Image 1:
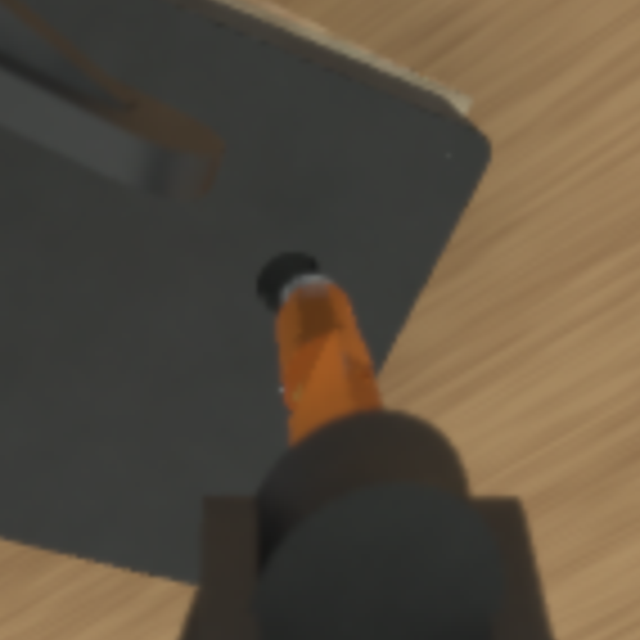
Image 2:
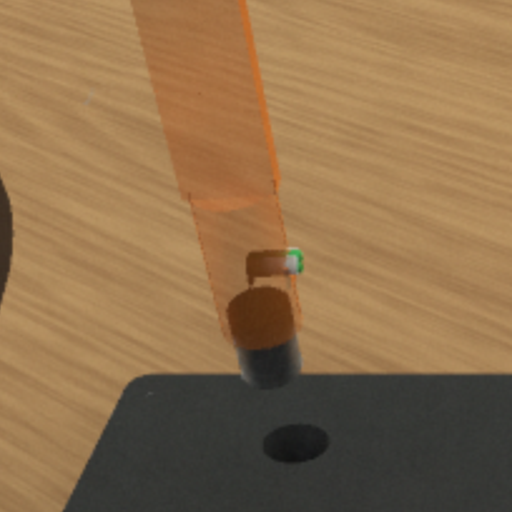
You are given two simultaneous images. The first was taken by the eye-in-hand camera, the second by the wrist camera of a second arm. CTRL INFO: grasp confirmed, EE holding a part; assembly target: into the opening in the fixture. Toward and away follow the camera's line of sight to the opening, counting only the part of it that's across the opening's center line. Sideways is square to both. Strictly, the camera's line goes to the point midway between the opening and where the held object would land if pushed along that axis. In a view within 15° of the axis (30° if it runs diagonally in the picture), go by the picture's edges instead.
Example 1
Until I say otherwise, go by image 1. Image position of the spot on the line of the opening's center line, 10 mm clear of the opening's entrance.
(307,318)
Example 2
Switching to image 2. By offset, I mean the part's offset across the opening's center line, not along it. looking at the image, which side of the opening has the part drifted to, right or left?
left
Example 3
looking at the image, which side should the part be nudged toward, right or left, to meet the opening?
right
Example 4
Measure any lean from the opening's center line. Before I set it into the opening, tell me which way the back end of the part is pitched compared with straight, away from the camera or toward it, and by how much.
Toward the camera by 11.6°
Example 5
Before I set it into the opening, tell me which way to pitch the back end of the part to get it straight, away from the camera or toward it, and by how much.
Away from the camera by 11.6°
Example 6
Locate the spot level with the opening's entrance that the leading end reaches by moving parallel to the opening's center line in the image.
(278,447)
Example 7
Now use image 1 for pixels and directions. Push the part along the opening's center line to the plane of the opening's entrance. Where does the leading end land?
(290,267)
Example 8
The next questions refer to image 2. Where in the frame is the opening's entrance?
(295,443)
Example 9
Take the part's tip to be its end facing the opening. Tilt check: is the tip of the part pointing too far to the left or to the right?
right
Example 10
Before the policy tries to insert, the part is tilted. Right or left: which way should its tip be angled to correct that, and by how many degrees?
Left, 6.2 degrees
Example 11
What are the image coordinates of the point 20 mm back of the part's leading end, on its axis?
(242,235)
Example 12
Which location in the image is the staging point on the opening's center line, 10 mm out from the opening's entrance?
(290,373)
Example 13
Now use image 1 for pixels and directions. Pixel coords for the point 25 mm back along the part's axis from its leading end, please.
(325,377)
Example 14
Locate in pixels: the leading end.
(310,305)
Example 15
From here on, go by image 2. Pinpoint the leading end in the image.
(272,368)
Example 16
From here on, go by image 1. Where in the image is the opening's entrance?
(289,283)
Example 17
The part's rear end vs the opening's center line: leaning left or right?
Left
